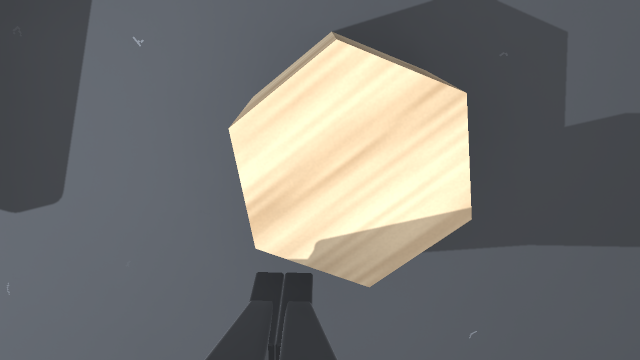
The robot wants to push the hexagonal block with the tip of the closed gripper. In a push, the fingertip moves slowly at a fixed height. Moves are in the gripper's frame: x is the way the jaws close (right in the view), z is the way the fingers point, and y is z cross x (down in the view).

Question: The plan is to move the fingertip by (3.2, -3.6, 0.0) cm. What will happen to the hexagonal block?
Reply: It slides, and turns counterclockwise by about 30° (seen from above).

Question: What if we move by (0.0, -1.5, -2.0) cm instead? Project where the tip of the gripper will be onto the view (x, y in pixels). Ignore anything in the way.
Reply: (279, 275)

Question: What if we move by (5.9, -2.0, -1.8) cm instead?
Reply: (484, 261)

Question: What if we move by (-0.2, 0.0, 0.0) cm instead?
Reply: (277, 281)
